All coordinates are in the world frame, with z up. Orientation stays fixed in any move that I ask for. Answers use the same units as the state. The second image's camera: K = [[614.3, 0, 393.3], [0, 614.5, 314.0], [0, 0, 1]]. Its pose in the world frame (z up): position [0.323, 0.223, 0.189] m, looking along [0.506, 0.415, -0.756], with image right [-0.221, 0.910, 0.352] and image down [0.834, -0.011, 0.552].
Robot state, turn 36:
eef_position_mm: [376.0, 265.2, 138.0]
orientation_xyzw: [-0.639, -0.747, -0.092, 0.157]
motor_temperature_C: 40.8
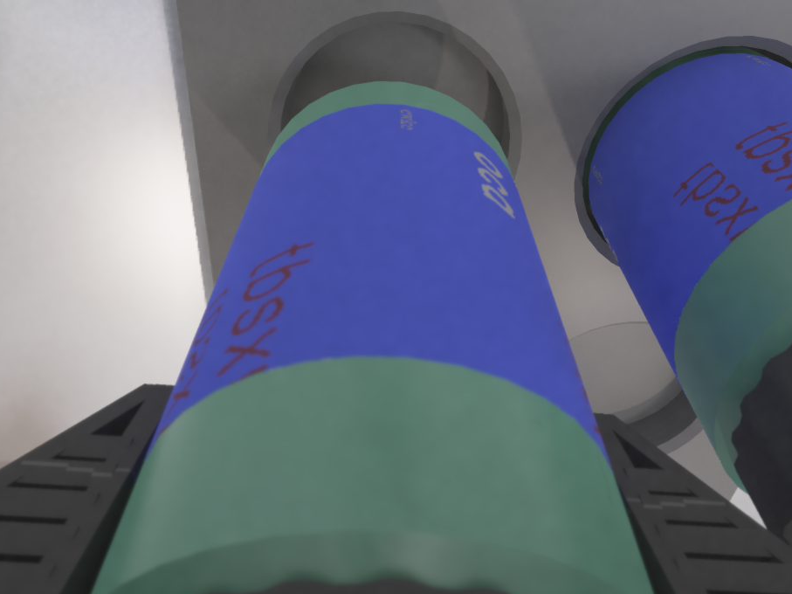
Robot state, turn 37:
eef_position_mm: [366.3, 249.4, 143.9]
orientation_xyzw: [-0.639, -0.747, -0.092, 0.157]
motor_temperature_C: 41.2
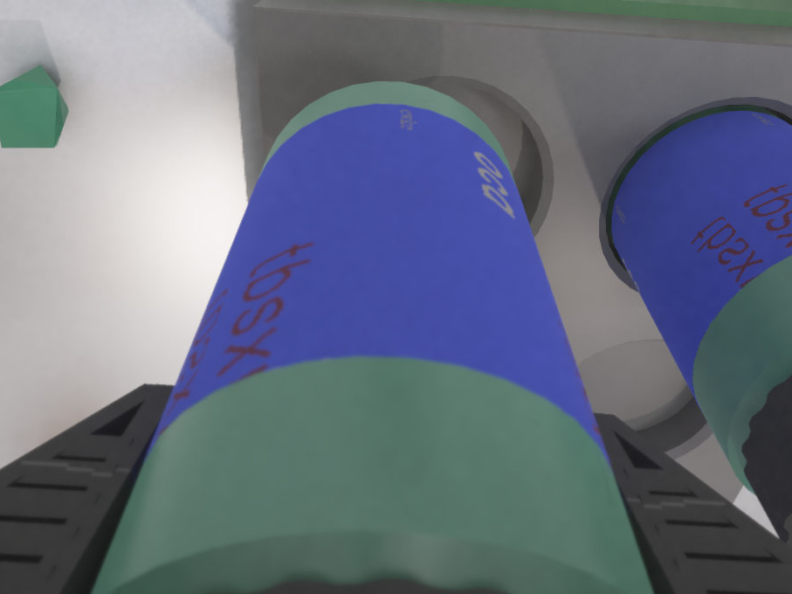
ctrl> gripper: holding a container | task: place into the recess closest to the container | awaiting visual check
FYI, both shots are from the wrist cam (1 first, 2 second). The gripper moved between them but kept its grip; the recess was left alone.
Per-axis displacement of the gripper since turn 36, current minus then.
[-9.7, -15.8, 5.9]
